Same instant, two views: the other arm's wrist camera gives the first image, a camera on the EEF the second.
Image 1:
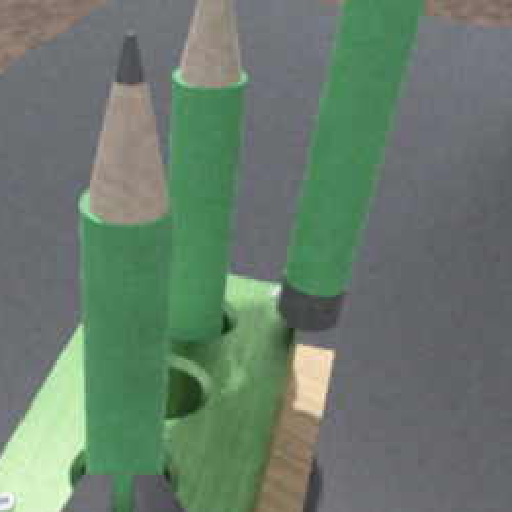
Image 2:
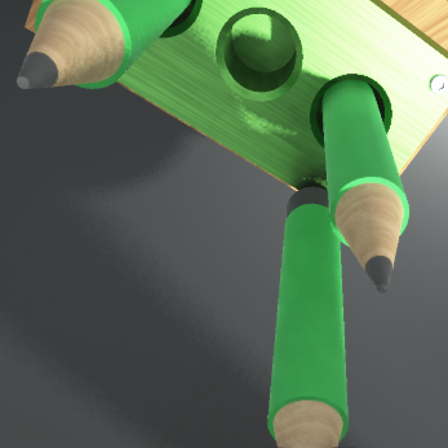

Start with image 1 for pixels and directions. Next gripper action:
Tilt the held marker's back end 4° left, pivoting on its leading end. Shift the held marker 30 mm left and 28 mm toward the camera. Then slide it straight in.
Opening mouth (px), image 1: x=162, y=385
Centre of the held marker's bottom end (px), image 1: x=306, y=315
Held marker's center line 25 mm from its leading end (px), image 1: x=329, y=221
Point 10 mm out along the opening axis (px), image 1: x=164, y=348
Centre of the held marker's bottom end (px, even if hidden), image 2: x=312, y=209
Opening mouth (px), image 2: x=259, y=56
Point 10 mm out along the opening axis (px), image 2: x=256, y=65
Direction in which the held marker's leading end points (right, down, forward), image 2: [0.02, -0.65, 0.76]
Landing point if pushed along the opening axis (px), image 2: x=312, y=206
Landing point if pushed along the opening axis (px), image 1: x=305, y=323
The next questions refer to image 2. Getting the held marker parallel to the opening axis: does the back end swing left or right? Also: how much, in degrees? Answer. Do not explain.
1° right
